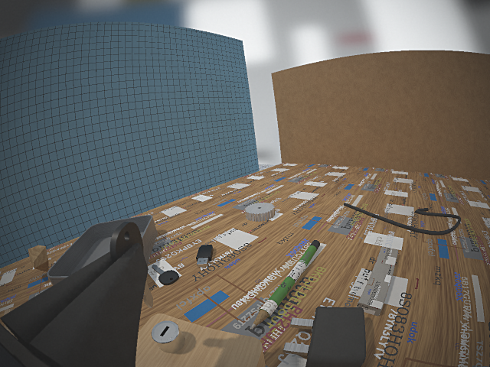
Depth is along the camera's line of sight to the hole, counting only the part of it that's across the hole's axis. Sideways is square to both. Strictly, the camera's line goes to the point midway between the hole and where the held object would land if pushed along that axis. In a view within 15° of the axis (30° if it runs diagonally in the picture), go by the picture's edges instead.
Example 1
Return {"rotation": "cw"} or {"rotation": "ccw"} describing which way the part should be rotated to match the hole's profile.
{"rotation": "cw"}

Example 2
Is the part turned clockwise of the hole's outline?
No.

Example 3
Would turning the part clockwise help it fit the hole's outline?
Yes.

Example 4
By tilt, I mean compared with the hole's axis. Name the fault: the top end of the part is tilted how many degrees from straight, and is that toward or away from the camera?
6 degrees toward the camera

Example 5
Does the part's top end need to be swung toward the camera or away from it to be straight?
The top end needs to be swung away from the camera.

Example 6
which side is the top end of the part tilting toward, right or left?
right

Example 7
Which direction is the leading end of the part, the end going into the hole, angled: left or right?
left

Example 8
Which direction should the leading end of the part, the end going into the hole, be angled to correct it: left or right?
right
